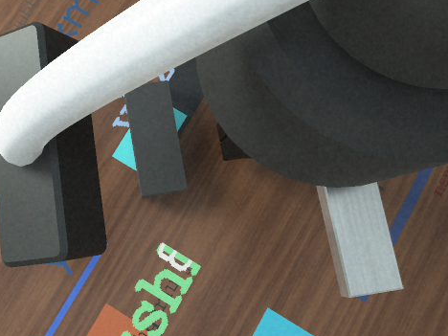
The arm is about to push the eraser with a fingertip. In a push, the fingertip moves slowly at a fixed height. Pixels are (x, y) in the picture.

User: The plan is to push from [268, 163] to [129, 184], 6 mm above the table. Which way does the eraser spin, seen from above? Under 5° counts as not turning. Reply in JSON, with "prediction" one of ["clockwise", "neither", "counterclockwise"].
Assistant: {"prediction": "clockwise"}
